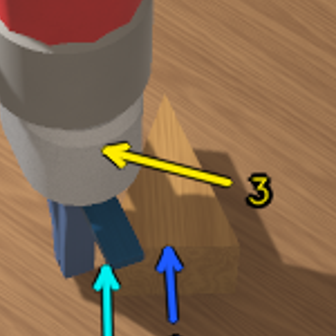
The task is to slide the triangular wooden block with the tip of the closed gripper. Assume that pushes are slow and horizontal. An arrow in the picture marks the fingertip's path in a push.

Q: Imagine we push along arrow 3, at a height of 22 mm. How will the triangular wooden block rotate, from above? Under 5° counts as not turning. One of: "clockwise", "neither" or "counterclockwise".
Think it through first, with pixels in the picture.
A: The push goes from (228, 182) to (106, 150).
In the picture, it goes mostly left.
The center of mass is at (168, 218).
The push's line passes above the center of mass.
Pushing left, above the center of mass, turns it counterclockwise.
Answer: counterclockwise
